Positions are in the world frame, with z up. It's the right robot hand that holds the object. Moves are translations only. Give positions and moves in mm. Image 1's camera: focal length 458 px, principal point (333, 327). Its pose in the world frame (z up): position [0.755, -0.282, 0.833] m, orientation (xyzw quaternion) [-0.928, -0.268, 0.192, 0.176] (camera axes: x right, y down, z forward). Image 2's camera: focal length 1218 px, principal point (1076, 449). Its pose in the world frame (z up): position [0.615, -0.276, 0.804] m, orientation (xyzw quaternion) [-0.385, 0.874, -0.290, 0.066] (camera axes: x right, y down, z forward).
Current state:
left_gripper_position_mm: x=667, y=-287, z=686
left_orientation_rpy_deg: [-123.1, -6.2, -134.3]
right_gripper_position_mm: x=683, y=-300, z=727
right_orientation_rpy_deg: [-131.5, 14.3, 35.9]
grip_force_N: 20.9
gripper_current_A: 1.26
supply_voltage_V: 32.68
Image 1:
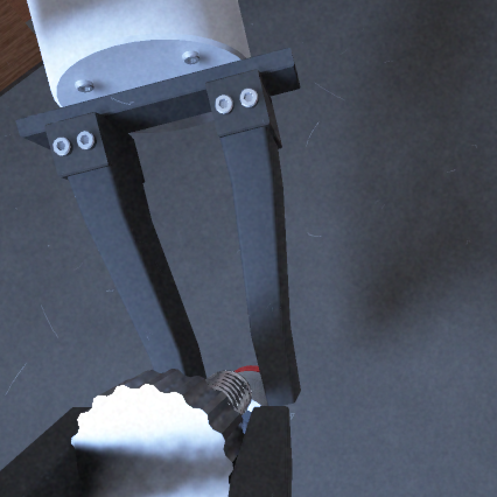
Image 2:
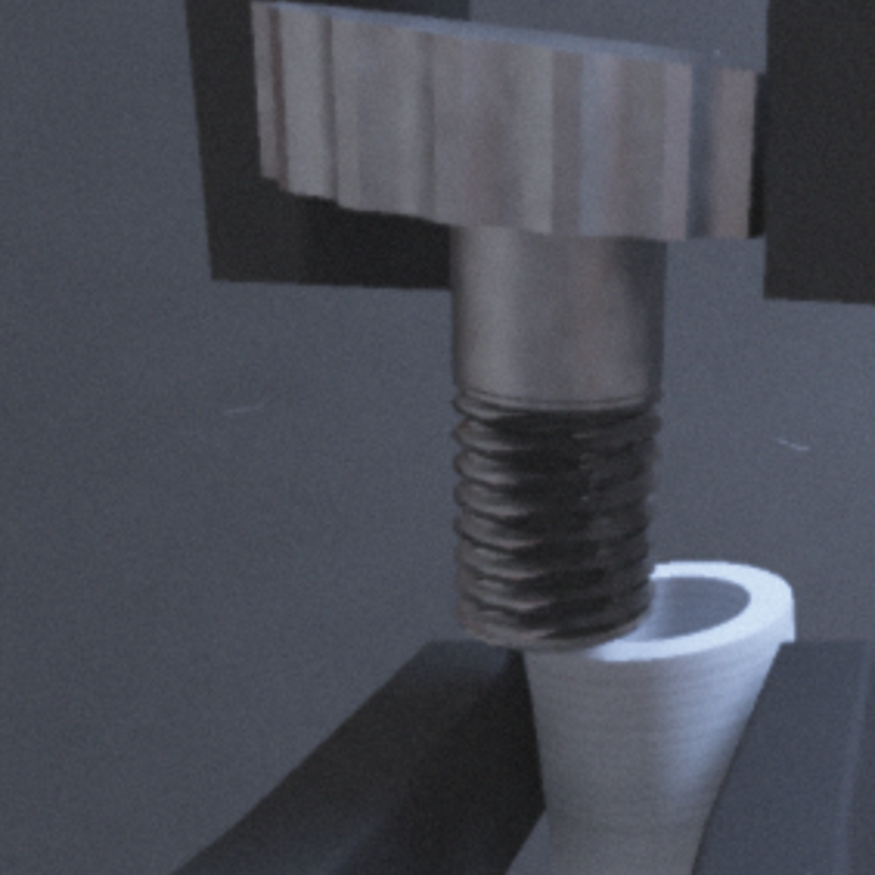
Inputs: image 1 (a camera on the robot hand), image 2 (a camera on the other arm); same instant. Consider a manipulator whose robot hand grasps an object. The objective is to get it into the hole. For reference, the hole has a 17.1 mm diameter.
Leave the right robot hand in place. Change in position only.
x=0, y=0, z=0
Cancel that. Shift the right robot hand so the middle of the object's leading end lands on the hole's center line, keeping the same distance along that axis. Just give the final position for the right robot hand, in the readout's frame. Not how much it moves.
x=688, y=-311, z=718
